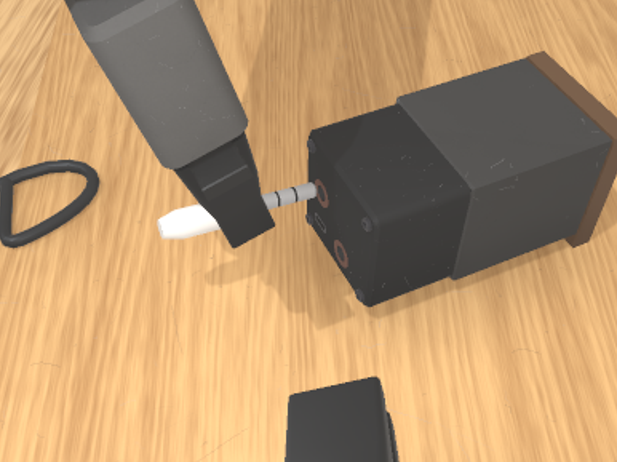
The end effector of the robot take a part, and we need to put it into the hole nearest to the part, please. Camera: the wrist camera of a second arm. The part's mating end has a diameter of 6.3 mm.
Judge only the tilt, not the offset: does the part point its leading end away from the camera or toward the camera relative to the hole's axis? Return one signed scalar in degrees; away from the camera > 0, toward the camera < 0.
2.6
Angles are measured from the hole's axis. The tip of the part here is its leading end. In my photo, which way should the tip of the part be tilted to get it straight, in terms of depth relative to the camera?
Toward the camera
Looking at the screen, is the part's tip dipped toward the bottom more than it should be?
Yes
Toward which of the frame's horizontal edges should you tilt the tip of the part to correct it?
Toward the top edge
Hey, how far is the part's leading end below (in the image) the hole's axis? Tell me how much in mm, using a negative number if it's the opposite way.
-2
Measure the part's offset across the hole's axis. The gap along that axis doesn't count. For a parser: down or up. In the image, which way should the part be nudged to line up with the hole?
down
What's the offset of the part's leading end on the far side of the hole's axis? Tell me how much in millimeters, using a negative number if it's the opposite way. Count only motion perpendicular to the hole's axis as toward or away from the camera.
0
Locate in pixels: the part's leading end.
(314,189)
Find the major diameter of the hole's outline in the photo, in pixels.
17 px
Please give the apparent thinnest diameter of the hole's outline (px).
6 px
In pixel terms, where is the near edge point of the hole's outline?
(324,192)
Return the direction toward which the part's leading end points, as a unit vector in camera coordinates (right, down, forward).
[0.91, -0.27, 0.33]
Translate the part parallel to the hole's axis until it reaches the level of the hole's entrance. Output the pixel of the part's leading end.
(319,187)
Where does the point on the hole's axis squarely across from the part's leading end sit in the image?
(316,195)
